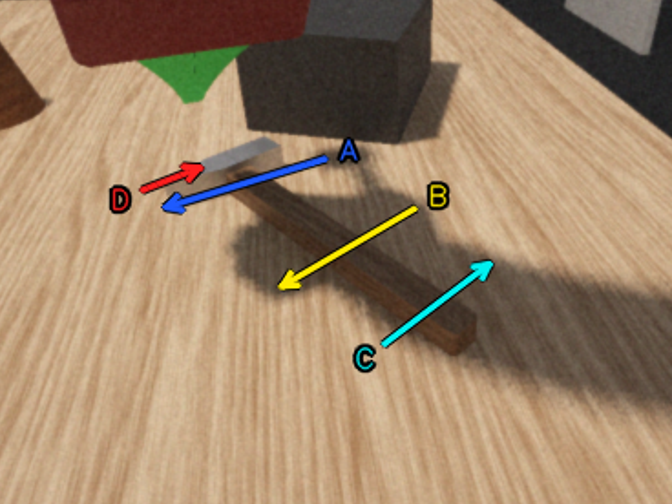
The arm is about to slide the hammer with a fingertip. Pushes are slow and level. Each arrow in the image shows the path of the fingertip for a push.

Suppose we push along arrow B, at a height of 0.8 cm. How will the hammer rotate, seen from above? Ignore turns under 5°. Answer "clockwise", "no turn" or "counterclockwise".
clockwise
